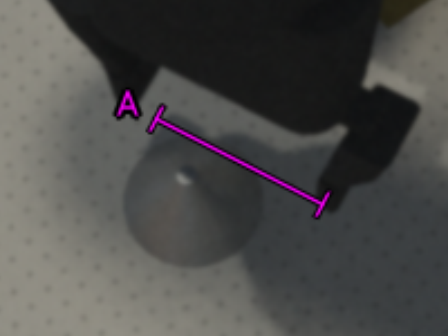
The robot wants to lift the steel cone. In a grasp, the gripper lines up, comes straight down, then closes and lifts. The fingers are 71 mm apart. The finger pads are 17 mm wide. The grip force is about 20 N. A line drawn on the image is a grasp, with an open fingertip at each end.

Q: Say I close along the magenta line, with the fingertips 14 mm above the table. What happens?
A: It slips out as the fingers close.
